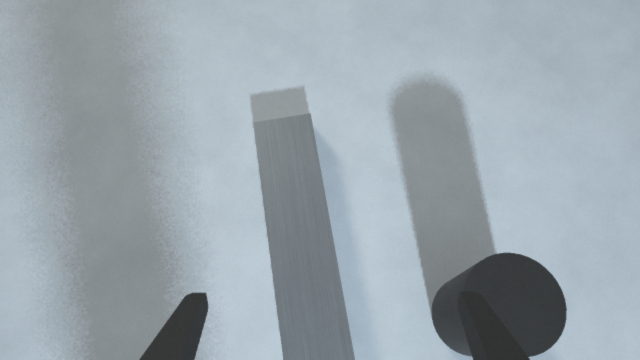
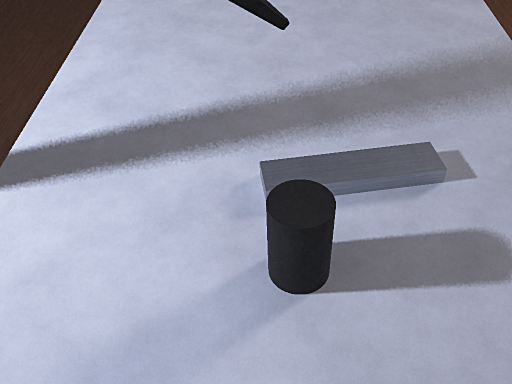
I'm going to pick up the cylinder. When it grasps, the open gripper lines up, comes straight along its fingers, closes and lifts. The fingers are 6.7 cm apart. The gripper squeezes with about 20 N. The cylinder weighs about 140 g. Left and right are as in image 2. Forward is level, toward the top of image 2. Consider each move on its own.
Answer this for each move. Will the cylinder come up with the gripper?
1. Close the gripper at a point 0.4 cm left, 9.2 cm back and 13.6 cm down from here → Yes.
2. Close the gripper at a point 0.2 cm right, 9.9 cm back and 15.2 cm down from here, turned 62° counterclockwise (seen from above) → Yes.
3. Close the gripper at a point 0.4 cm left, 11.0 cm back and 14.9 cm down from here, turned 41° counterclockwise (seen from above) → No.
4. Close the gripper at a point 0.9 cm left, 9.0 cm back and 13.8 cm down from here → No.
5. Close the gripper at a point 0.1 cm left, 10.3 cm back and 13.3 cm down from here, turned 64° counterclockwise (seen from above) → No.
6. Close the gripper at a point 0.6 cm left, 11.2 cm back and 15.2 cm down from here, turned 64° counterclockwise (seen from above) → No.
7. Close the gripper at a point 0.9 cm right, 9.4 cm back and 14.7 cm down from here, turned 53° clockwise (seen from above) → Yes.
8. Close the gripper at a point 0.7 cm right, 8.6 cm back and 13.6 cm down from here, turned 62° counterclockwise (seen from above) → Yes.
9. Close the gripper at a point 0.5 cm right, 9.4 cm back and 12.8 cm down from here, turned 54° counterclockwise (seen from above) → Yes.
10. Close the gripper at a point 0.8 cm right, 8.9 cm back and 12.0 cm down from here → Yes.
